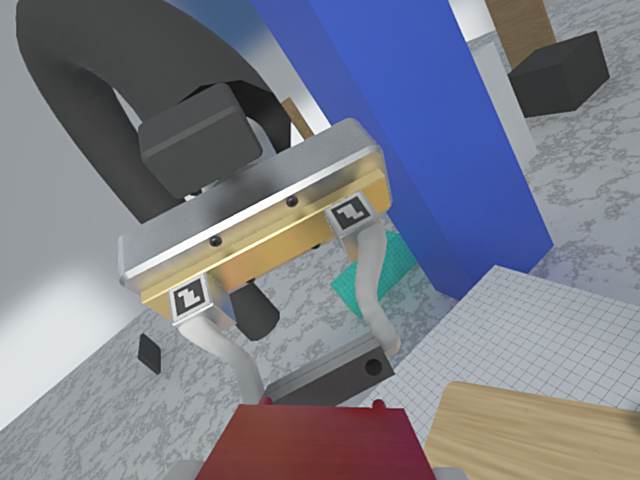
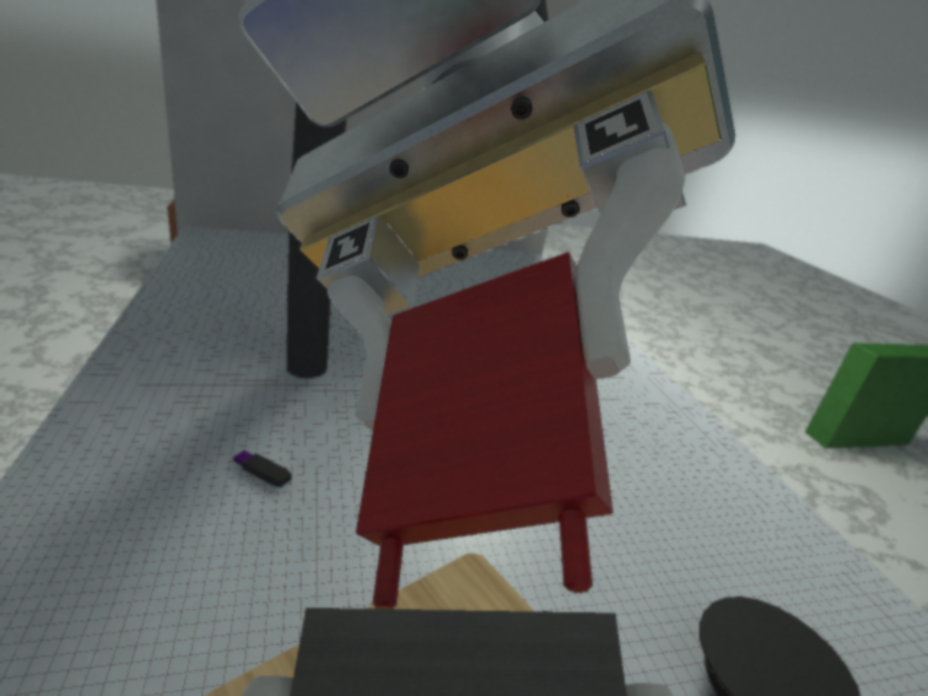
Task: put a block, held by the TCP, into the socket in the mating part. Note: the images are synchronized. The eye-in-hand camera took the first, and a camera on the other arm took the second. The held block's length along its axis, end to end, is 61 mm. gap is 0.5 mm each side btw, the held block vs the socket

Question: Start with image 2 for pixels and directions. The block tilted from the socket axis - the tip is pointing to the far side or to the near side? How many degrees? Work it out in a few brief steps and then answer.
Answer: Tip at (473, 599)
50 mm back along its center line: (481, 336)
If it were straight, that would be at (475, 331)
The difference has a component of 3.8 px to the far side
At about 3.07 px/mm, that's 3.8 / 3.07 = 1.2 mm
Its tail end leans asin(1.2 / 50) = 1° that way, so its tip points to the near side
=> Near side, 1°
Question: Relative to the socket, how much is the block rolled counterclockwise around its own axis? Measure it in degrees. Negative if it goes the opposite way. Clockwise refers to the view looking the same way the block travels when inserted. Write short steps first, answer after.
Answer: Across its tip, its midline runs from (374, 609) to (592, 588)
Matched to the socket, that would run from (351, 594) to (597, 605)
So it's rolled about 28° clockwise
=> -28
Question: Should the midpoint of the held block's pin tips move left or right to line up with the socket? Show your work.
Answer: Tip at (473, 599), socket at (460, 617)
Gap along the axis ≈ 2.6 mm
Pushed straight in, it lands at (473, 619)
Its miss has a component of 12.7 px right
Scale that way ≈ 7.04 px/mm
Offset = 12.7 / 7.04 = 1.8 mm
=> Left
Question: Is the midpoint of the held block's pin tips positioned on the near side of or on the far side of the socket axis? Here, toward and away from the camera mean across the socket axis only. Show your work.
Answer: Image 2: tip at (473, 599), socket at (460, 617)
Image 1: tip at (322, 403), socket at (325, 392)
Let g be the gap along the axis, d the offset away from image 2's camera, and s the offset to the right in image 2
s ≈ 1.8 mm
In image 2 it looks 2.3 mm out along the axis: 0.98 g - 0.18 d = 2.3
In image 1 it looks 2.9 mm out along the axis: 0.32 g + 0.82 d + 0.46 s = 2.9
Solving: g = 2.6 mm, d = 1.5 mm
=> Far side
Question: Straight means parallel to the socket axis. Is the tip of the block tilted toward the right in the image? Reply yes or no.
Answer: no
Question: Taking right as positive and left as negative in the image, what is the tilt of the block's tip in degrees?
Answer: -2°
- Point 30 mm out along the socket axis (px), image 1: (324, 442)
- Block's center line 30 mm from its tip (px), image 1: (318, 464)
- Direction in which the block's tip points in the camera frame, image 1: [0.03, 0.02, 1.00]
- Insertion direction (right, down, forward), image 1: [0.02, 0.06, 1.00]
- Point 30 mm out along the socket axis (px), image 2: (464, 428)
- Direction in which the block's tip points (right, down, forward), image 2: [-0.05, 0.78, -0.62]
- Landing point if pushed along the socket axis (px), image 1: (322, 400)
